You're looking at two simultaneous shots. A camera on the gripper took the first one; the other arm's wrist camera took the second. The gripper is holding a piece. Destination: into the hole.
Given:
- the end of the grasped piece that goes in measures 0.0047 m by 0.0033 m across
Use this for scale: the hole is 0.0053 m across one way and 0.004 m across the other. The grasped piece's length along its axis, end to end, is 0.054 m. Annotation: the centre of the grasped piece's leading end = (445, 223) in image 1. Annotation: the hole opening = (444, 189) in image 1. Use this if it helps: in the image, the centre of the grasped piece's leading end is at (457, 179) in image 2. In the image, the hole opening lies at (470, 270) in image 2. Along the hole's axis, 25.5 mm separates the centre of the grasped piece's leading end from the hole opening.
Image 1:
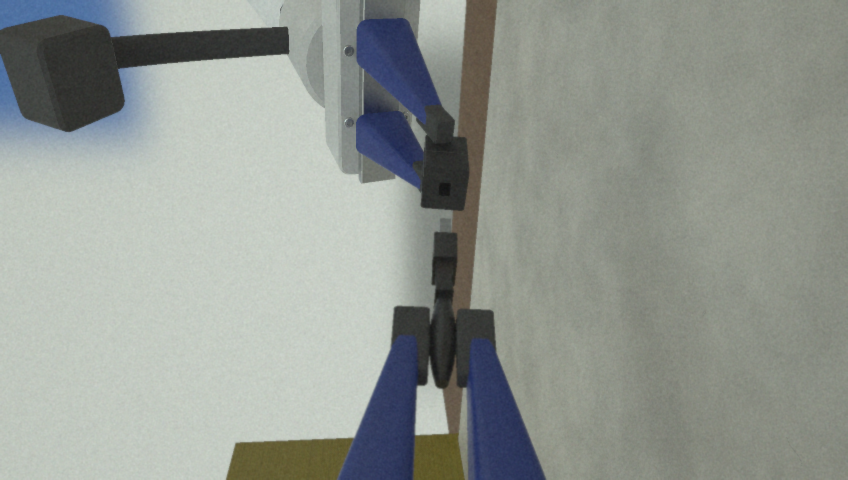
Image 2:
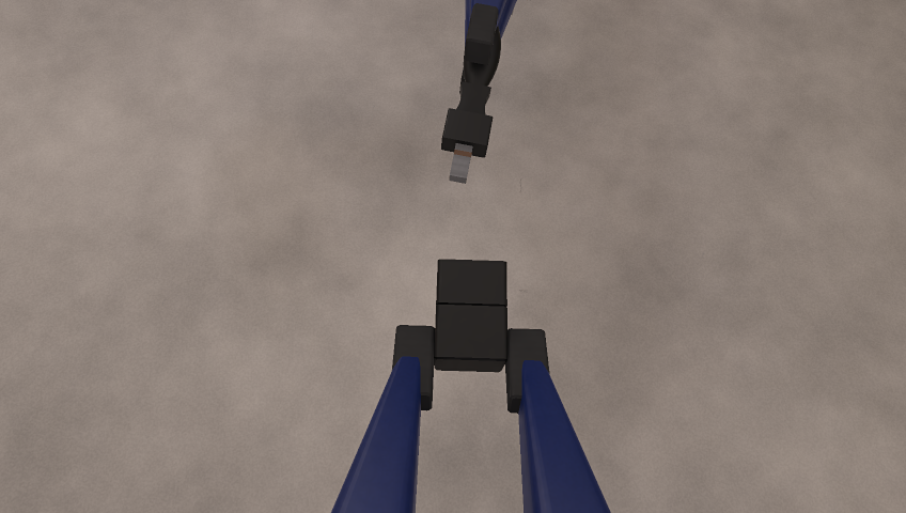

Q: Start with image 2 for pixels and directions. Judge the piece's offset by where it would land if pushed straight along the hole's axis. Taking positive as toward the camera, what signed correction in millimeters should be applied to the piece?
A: -1 mm
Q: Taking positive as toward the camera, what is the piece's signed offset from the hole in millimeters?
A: +1 mm
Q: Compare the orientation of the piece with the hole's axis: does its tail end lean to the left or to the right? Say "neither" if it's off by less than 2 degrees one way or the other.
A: Right
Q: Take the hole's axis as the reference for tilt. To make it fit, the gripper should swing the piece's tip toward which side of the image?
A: Right
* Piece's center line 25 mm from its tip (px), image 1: (443, 287)
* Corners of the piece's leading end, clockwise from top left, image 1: (440, 217), (451, 218), (450, 229), (439, 228)
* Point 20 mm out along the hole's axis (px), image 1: (445, 223)
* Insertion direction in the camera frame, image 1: [0.02, -0.61, 0.79]
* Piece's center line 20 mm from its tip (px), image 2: (470, 116)
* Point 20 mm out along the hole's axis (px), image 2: (472, 199)
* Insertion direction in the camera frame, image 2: [-0.03, 0.93, -0.36]
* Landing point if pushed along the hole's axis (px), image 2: (455, 269)
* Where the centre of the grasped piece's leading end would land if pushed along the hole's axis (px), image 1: (444, 179)
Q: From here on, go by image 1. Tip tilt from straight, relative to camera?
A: 8.5° toward the camera.
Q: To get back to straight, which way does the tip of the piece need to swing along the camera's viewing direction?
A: Away from the camera
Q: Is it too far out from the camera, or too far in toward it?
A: Too far in toward the camera, 4 mm.
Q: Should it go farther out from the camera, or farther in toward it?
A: Farther out from the camera, 4 mm.
